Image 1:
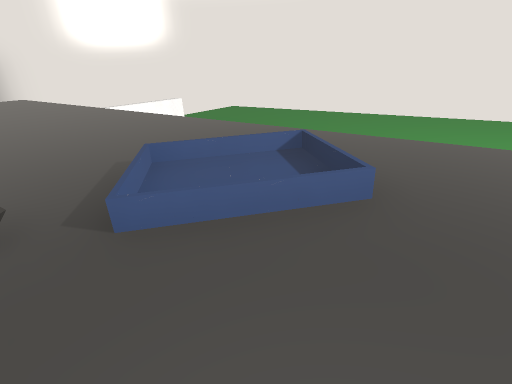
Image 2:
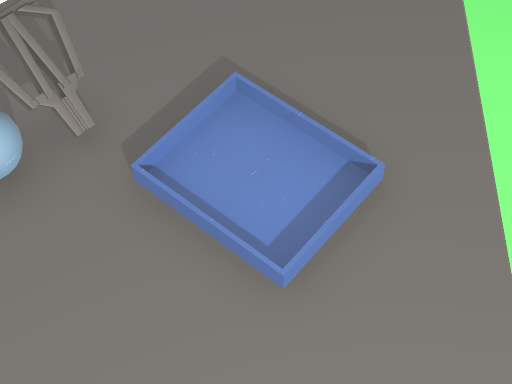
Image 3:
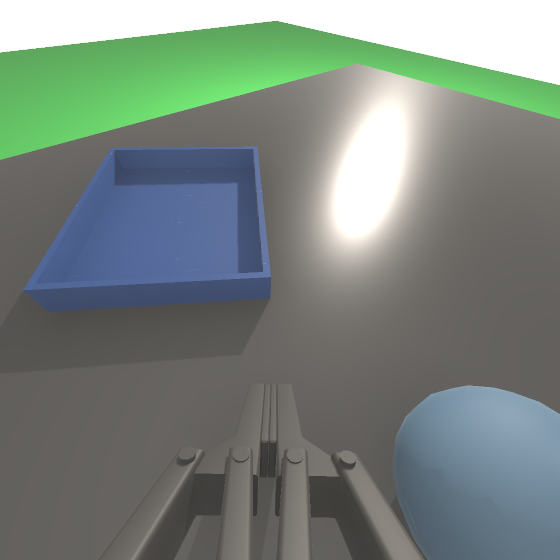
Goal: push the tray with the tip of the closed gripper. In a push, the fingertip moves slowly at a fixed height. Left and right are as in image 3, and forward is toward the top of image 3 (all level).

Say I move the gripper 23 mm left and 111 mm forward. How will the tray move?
It slides, and turns counterclockwise by about 15° (seen from above).
